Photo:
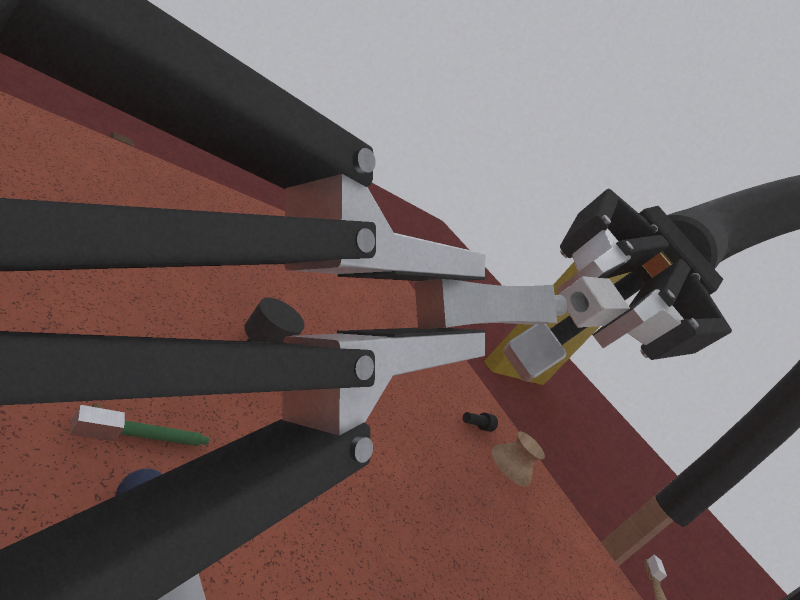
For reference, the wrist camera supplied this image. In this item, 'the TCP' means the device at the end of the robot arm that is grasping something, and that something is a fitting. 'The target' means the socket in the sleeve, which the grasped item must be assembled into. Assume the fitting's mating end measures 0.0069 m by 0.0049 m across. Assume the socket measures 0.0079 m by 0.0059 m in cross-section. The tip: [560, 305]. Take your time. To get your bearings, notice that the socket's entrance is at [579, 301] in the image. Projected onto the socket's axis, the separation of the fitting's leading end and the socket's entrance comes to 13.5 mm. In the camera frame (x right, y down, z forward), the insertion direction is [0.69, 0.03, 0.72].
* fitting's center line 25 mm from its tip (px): [521, 304]
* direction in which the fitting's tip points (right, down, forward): [0.69, 0.03, 0.72]
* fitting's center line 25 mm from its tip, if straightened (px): [521, 304]

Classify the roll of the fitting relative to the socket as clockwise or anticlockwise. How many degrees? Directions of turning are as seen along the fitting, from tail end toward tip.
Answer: clockwise, 29°

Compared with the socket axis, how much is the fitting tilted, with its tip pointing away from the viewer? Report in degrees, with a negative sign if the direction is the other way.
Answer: 0

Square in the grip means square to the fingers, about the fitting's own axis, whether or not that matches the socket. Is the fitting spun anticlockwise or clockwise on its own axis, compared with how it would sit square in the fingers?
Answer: anticlockwise
